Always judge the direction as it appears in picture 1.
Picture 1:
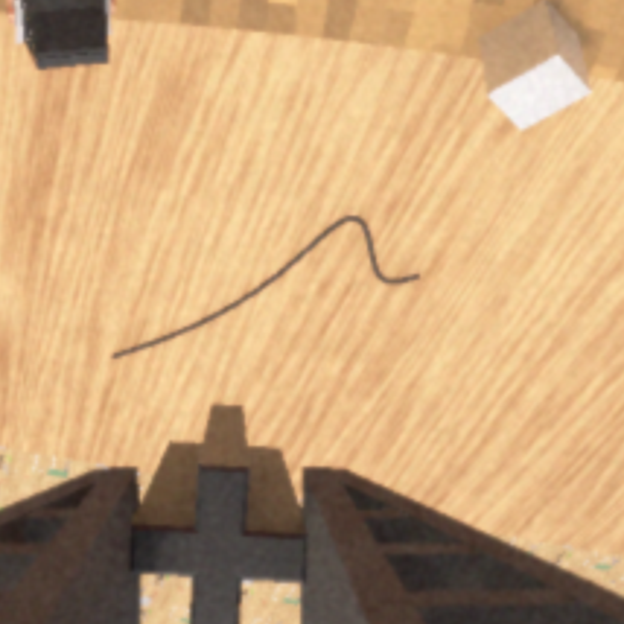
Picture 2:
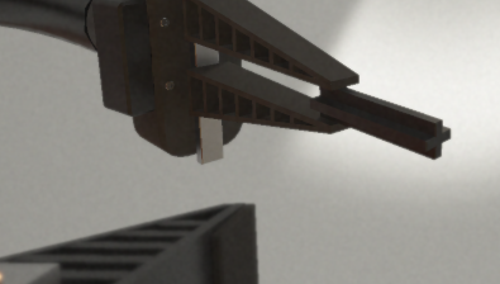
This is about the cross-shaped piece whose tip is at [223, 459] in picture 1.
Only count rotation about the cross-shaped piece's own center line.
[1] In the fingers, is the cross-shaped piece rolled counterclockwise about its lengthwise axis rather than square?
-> no
